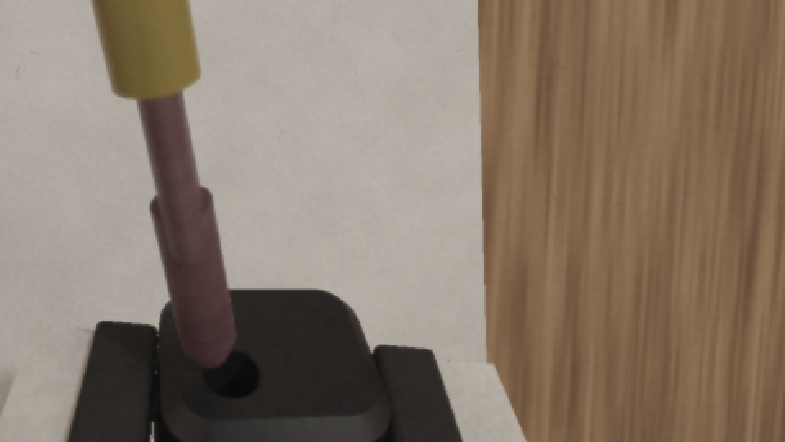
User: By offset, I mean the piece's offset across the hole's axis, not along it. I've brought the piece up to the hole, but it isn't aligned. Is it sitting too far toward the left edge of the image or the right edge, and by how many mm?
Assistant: The left edge, 2 mm
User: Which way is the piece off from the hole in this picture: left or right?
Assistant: left
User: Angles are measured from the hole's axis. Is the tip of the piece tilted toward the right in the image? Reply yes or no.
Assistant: yes
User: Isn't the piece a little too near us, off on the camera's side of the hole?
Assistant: Yes
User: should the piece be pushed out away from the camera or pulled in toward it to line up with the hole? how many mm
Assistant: pushed out away from the camera, 1 mm
